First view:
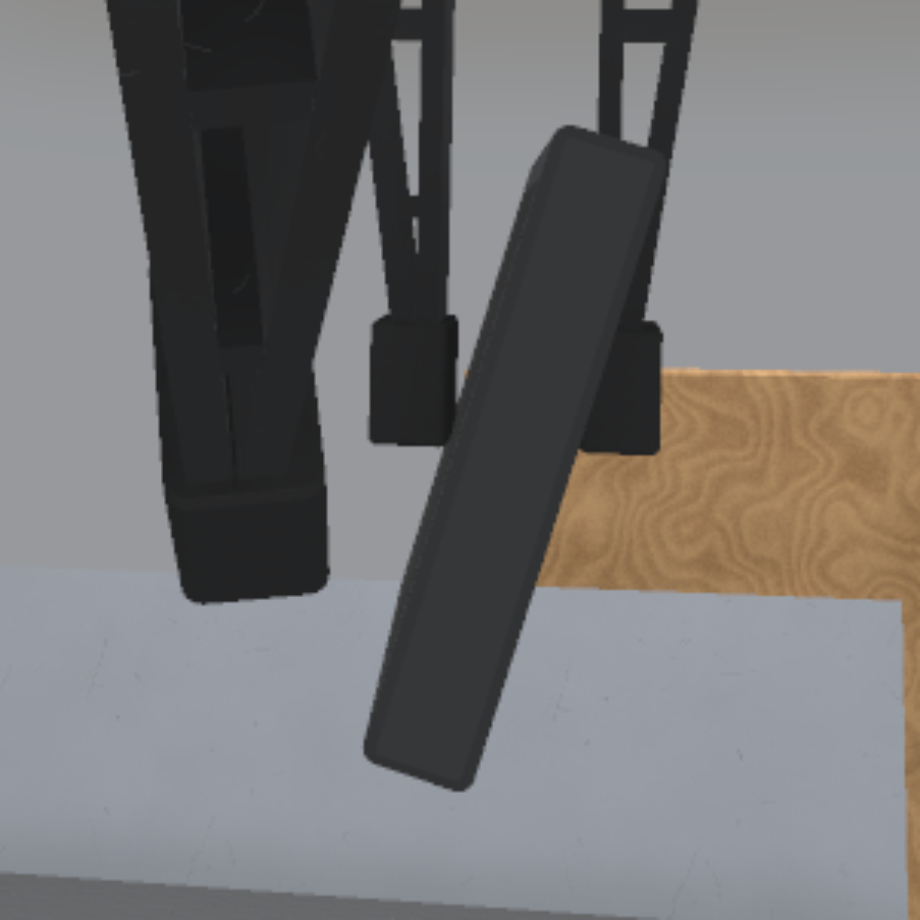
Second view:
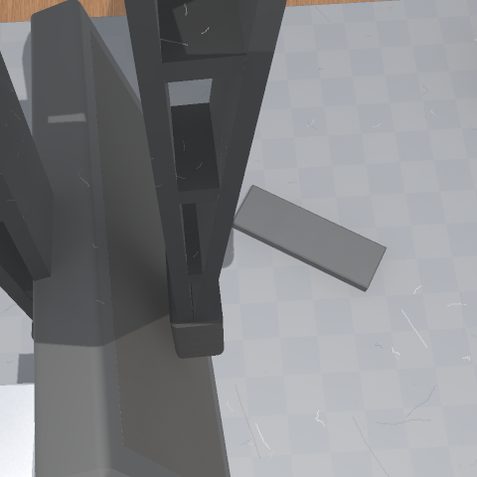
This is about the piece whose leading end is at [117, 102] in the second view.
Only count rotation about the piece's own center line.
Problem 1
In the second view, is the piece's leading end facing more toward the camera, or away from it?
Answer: Away

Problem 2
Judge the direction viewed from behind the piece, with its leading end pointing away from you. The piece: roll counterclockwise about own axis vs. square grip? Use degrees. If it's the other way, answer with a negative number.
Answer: +15.8

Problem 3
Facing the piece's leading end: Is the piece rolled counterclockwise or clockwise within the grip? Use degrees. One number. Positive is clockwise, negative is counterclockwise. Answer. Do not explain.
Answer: +15.8
